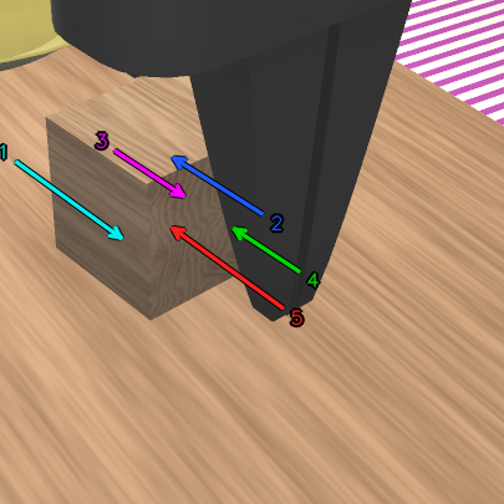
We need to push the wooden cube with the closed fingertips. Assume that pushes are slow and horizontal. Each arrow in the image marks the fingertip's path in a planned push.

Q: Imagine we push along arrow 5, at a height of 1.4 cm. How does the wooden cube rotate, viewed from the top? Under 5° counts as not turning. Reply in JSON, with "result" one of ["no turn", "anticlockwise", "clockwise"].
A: {"result": "no turn"}
